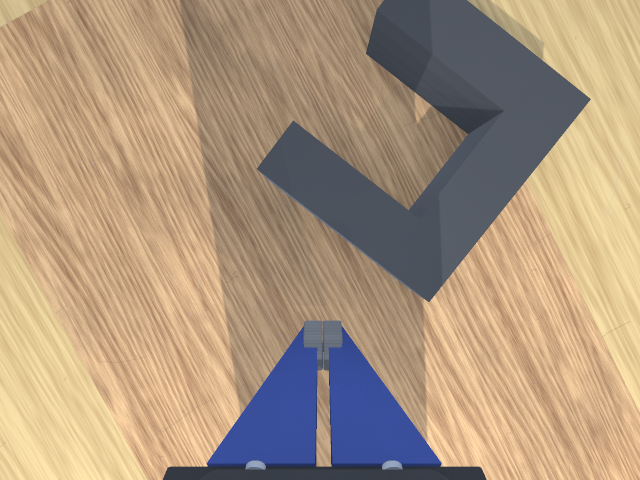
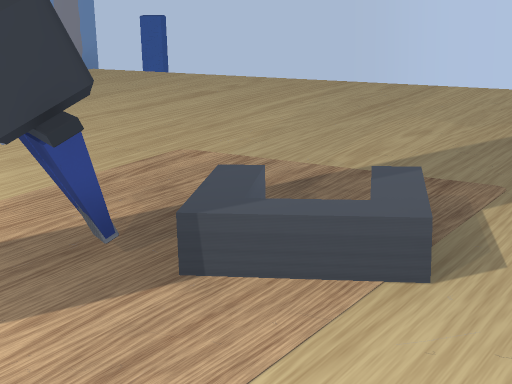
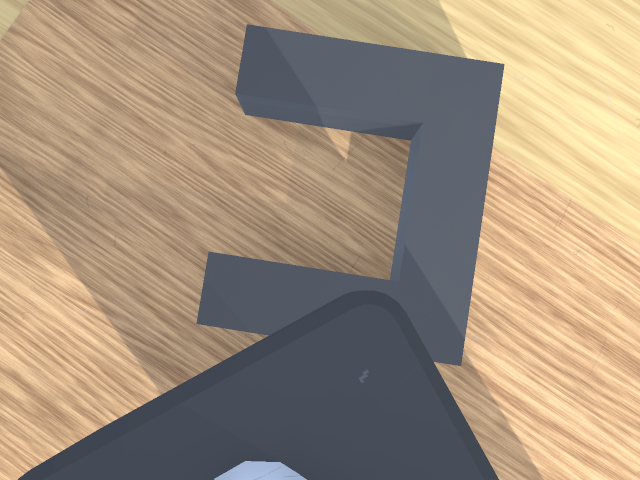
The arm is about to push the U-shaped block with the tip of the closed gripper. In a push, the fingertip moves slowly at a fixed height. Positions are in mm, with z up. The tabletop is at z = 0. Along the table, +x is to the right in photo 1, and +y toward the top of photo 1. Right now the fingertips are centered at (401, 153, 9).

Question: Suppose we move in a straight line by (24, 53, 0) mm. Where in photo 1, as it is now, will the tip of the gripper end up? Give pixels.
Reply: (372, 217)

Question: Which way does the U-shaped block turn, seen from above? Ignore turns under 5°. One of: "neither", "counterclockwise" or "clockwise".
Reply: neither
